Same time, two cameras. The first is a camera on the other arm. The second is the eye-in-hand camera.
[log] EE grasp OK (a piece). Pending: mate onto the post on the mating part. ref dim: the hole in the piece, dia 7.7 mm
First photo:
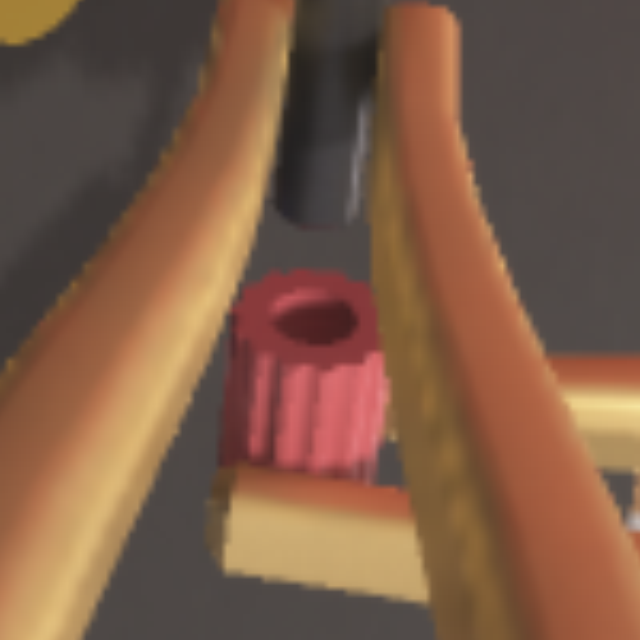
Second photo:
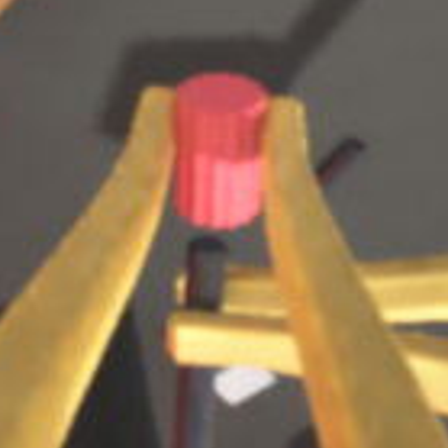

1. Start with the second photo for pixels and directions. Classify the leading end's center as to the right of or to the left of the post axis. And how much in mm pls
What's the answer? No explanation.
1.1 mm right
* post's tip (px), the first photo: (314, 215)
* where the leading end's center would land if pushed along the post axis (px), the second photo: (213, 248)

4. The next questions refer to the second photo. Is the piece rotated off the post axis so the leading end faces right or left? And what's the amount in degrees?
2.3° right

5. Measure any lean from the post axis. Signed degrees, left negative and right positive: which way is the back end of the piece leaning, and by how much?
-2.3°

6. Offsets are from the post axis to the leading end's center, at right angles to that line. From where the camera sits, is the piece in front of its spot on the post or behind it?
in front

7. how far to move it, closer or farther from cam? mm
farther, 1.1 mm
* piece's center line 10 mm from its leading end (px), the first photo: (303, 407)
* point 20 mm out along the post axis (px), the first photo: (291, 403)
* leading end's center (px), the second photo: (217, 202)
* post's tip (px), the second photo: (207, 243)
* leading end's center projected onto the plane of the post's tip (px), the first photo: (326, 223)
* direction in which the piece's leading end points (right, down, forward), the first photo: [0.12, -0.90, -0.41]
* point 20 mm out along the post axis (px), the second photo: (215, 146)
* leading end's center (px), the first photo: (314, 317)
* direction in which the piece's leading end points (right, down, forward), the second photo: [-0.04, 0.90, 0.43]
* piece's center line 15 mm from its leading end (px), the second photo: (220, 126)
